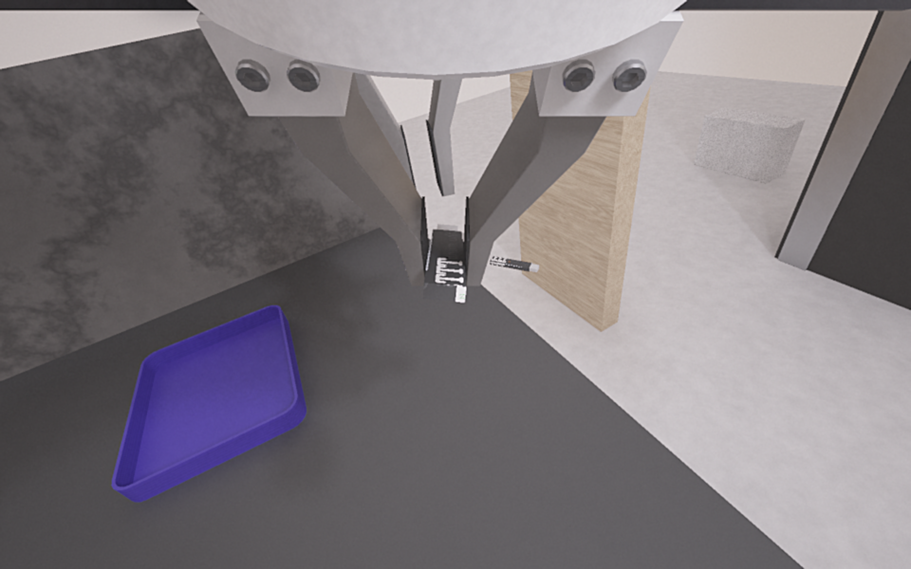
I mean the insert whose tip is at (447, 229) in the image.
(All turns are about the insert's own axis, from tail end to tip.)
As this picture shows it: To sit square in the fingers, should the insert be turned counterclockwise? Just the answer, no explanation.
yes
